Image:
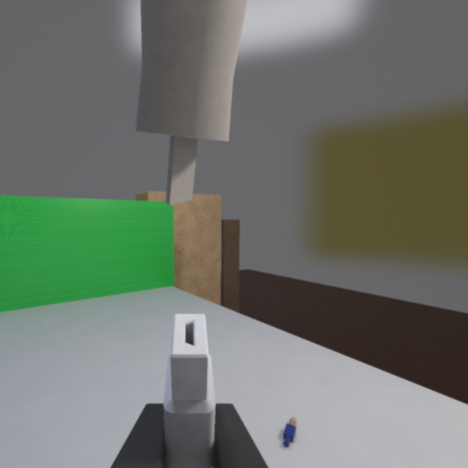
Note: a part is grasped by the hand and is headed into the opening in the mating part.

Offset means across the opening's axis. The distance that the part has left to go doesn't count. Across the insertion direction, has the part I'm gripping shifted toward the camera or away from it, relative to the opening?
It has shifted toward the camera.
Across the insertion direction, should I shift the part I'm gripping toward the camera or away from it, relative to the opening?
I should shift it away from the camera.
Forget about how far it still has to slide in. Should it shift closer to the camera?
No
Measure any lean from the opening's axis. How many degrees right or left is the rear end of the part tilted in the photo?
5.6° right.
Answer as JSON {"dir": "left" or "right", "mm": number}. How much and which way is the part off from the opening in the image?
{"dir": "left", "mm": 1.7}
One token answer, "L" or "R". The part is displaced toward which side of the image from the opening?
L
